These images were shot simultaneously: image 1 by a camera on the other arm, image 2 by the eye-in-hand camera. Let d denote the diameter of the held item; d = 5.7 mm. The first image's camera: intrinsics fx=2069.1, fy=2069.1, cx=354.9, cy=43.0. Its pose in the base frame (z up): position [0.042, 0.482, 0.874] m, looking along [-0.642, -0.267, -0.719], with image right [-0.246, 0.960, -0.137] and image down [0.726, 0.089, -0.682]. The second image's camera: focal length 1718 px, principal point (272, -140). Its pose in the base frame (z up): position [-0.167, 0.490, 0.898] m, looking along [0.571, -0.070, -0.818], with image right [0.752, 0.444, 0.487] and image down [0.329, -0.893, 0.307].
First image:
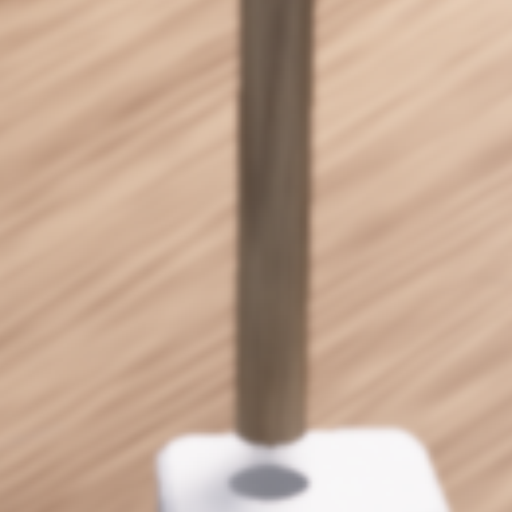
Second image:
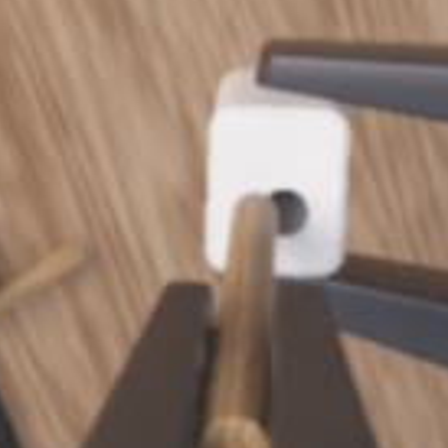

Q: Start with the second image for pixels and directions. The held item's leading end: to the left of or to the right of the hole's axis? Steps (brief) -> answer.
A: Tip at (254, 213), hole at (284, 212)
Gap along the axis ≈ 2.5 mm
Pushed straight in, it lands at (255, 208)
Its miss has a component of 29.8 px to the left
Scale that way ≈ 8.22 px/mm
Offset = 29.8 / 8.22 = 3.6 mm
Final answer: Left
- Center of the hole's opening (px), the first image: (270, 483)
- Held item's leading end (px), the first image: (270, 432)
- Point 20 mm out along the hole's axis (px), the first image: (274, 229)
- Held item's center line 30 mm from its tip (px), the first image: (276, 51)
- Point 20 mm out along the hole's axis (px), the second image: (282, 262)
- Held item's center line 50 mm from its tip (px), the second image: (240, 364)
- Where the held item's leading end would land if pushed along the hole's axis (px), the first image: (270, 461)
